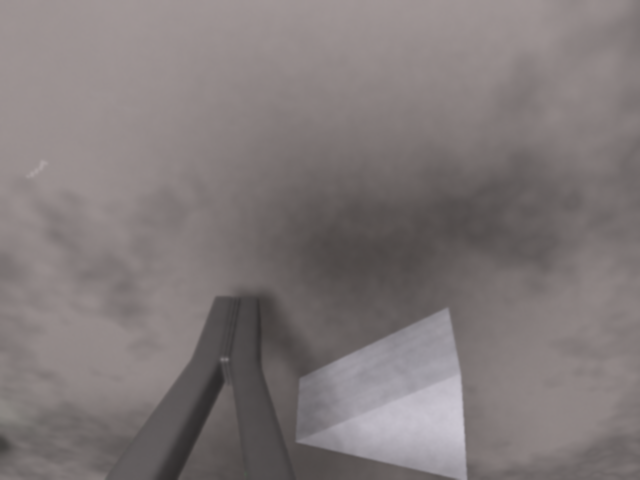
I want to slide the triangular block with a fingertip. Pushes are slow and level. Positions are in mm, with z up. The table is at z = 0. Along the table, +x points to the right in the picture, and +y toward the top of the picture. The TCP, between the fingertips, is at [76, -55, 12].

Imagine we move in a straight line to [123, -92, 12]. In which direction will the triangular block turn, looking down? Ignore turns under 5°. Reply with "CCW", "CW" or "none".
CW

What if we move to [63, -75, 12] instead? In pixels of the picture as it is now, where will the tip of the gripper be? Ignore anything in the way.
[193, 360]

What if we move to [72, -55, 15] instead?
[217, 321]

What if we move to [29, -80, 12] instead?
[68, 369]
